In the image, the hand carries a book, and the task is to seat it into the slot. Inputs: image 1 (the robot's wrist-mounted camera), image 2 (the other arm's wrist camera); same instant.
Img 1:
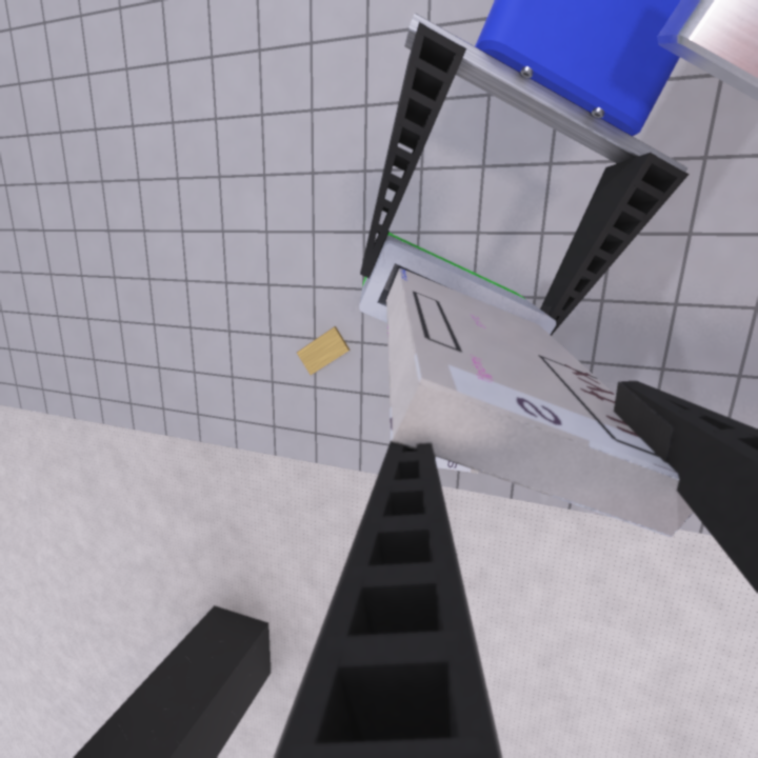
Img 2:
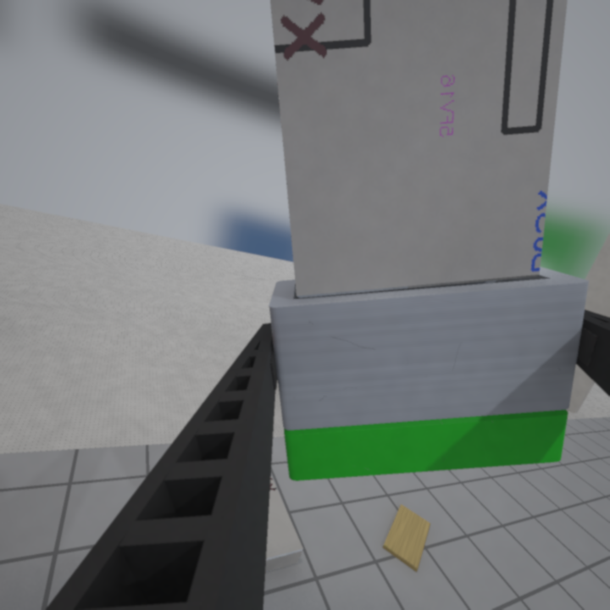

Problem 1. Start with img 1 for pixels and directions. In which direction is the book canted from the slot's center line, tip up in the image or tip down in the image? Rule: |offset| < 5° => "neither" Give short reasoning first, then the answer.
Tip at (463, 312)
50 mm back along its center line: (488, 352)
If it were straight, that would be at (489, 350)
The difference has a component of 2.4 px down in the image
At about 2.8 px/mm, that's 2.4 / 2.8 = 0.9 mm
Its rear end leans asin(0.9 / 50) = 1° that way, so its tip points up in the image
Final answer: neither
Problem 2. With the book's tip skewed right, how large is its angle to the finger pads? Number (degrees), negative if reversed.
0
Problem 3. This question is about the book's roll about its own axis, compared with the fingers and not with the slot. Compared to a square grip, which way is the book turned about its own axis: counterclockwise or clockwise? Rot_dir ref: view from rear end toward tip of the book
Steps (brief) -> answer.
Across its tip, its midline runs from (456, 325) to (470, 298)
Square in the fingers, that would run from (463, 326) to (463, 297)
So it's rolled about 27° clockwise
Final answer: Clockwise
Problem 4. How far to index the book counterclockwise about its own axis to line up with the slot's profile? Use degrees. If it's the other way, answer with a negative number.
-2
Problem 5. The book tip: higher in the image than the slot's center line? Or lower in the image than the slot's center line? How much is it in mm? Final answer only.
Higher, 1.7 mm
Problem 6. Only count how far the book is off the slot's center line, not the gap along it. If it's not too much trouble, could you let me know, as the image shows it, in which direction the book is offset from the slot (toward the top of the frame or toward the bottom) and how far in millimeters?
Toward the top of the frame, 1.7 mm
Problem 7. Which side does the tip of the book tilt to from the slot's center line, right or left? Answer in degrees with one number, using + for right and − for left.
+1
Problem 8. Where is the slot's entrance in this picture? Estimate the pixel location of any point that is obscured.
(458, 315)
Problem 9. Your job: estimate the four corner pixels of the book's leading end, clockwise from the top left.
(399, 269), (536, 325), (522, 351), (388, 298)
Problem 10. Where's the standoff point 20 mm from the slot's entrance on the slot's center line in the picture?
(466, 328)
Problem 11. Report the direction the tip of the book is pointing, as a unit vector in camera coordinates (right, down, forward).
[0.01, -0.41, 0.91]
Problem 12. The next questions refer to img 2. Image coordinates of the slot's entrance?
(411, 281)
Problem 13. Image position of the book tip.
(409, 282)
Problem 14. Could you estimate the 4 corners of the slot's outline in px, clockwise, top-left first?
(294, 283), (512, 266), (551, 278), (293, 299)
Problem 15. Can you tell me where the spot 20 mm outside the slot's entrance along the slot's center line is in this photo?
(411, 213)
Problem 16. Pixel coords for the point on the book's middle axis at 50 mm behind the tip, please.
(410, 92)
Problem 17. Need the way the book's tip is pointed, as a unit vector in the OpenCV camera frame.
[0.08, 0.96, 0.27]
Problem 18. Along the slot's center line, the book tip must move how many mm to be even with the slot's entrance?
0.3 mm
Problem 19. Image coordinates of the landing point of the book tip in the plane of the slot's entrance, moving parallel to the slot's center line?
(409, 283)
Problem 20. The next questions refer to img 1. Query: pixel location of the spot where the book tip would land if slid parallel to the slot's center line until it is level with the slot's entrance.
(463, 312)
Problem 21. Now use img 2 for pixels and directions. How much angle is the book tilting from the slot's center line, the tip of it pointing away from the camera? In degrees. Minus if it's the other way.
-1
